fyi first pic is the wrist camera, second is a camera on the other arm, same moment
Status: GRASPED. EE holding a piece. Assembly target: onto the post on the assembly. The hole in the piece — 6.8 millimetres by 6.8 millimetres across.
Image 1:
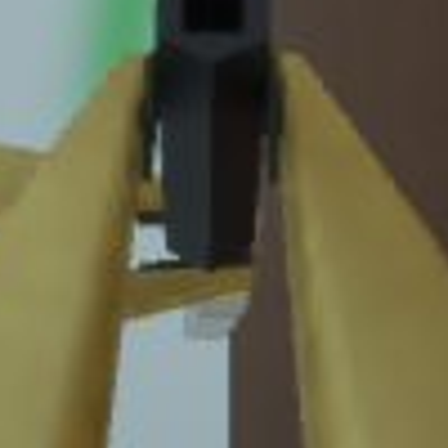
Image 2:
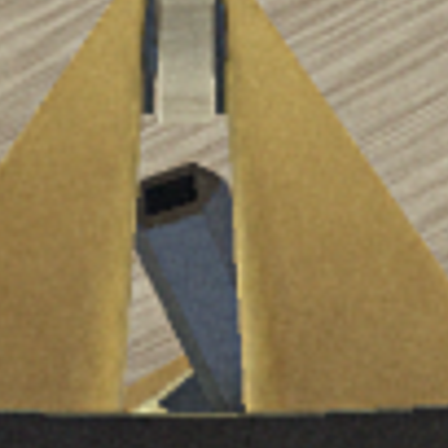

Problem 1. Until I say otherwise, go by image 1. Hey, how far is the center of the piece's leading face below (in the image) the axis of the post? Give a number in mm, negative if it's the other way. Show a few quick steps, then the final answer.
Leading end at (209, 230), post at (240, 227)
Gap along the axis ≈ 9.3 mm
Pushed straight on, it lands at (207, 240)
Its miss has a component of 13.3 px toward the bottom of the picture
Scale that way ≈ 6.47 px/mm
Offset = 13.3 / 6.47 = 2.1 mm
Final answer: 2.1
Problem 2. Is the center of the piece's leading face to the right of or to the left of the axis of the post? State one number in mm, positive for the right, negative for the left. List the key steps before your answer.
Leading end at (209, 230), post at (240, 227)
Gap along the axis ≈ 9.3 mm
Pushed straight on, it lands at (207, 240)
Its miss has a component of 32.5 px to the left
Scale that way ≈ 6.59 px/mm
Offset = 32.5 / 6.59 = 4.9 mm
Final answer: -4.9
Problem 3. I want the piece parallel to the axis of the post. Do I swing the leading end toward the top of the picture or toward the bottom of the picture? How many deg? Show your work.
Leading end at (209, 230)
30 mm back along its center line: (211, 112)
If it were straight, that would be at (218, 189)
The difference has a component of 80.3 px toward the top of the picture
At about 8.14 px/mm, that's 80.3 / 8.14 = 9.9 mm
Its back end leans asin(9.9 / 30) = 19° that way, so its leading end points toward the bottom of the picture
Final answer: Up, 19°
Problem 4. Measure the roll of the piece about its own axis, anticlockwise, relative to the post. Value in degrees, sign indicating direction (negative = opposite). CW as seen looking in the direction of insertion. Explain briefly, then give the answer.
Across its leading end, its midline runs from (166, 229) to (253, 231)
Matched to the post, that would run from (166, 228) to (253, 231)
So it's rolled about 1° anticlockwise
Final answer: 1
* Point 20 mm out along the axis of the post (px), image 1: (248, 202)
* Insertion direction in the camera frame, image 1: [-0.02, 0.37, 0.93]
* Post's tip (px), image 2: (184, 110)
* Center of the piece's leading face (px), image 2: (170, 194)
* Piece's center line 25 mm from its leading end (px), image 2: (232, 334)
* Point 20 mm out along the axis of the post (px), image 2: (184, 238)
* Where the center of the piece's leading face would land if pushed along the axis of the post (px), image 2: (169, 131)
